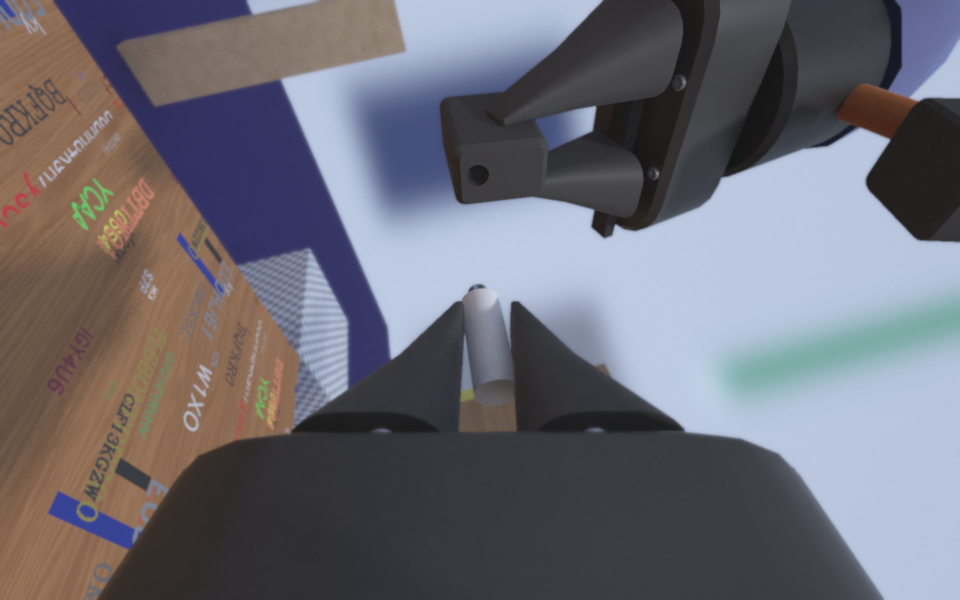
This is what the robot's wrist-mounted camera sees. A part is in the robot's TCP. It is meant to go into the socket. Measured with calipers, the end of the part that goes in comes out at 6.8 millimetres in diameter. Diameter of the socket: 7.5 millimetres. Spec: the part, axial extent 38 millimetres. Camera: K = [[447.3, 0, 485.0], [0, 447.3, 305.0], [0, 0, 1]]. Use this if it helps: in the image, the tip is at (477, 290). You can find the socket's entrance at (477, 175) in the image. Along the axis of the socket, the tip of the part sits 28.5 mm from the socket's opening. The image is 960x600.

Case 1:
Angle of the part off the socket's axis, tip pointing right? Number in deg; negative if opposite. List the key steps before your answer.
Tip at (477, 290)
30 mm back along its center line: (492, 368)
If it were straight, that would be at (496, 368)
The difference has a component of 3.6 px left
At about 3.75 px/mm, that's 3.6 / 3.75 = 1.0 mm
Its tail end leans asin(1.0 / 30) = 2° that way, so its tip points right
Final answer: +2
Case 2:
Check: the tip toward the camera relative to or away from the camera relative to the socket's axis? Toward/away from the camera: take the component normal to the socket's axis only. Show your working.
Tip at (477, 290), socket at (477, 175)
Gap along the axis ≈ 28.5 mm
Pushed straight in, it lands at (464, 235)
Its miss has a component of 53.8 px away from the camera
Scale that way ≈ 2.49 px/mm
Offset = 53.8 / 2.49 = 21.6 mm
Final answer: Away
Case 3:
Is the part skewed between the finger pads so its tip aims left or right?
Left
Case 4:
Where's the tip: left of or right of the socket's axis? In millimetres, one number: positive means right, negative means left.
-9.3
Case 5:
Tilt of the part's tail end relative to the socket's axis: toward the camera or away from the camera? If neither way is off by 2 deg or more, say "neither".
neither
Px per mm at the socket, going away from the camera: 2.8
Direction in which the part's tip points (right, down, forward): [-0.14, -0.71, 0.69]
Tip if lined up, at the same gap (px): (494, 229)
